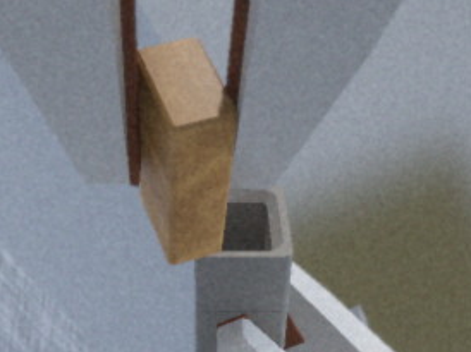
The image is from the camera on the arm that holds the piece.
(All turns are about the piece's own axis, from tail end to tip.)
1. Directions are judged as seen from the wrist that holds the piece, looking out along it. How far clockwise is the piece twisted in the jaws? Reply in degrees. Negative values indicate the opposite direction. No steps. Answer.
-21
